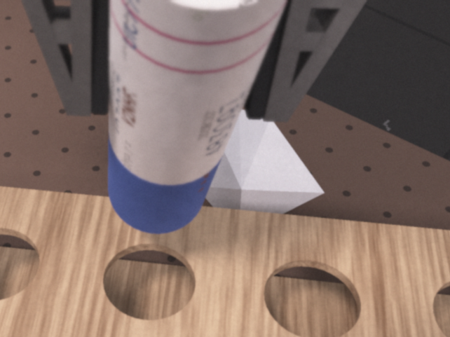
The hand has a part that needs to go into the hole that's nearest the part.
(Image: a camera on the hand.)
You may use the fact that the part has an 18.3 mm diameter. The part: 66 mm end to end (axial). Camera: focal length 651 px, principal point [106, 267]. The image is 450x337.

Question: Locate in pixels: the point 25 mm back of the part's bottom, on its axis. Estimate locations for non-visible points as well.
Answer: [169, 125]
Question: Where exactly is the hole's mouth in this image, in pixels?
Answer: [149, 280]
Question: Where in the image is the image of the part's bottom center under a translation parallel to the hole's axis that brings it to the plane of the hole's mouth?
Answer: [153, 246]
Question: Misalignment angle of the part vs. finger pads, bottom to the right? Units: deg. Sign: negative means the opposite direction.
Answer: 0
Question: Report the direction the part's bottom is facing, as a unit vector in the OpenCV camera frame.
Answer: [0.00, 0.26, 0.97]
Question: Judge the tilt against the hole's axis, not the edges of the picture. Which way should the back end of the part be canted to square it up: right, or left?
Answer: It should be canted left.
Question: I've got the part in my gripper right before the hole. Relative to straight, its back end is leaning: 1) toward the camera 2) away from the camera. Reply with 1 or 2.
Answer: 1
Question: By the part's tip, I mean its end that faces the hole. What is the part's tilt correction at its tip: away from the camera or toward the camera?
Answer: The tip needs 20° toward the camera.
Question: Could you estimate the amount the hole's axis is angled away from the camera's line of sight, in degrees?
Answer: 34
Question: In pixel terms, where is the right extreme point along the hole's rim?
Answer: [195, 282]
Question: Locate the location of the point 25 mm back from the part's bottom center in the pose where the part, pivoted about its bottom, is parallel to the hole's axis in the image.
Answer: [162, 80]
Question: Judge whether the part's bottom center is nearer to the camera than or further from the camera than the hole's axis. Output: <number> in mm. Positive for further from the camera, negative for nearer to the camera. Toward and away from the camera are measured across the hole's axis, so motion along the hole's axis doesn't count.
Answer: 8.7
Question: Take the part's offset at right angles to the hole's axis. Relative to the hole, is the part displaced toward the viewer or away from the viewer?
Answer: Away from the viewer
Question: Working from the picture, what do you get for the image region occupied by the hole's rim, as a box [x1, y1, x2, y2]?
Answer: [103, 243, 195, 320]
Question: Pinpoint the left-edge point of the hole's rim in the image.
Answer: [103, 277]
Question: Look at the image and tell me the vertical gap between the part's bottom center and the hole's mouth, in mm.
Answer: 18.0
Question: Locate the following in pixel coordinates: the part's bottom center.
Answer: [156, 188]
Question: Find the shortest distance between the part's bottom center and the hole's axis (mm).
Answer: 8.7
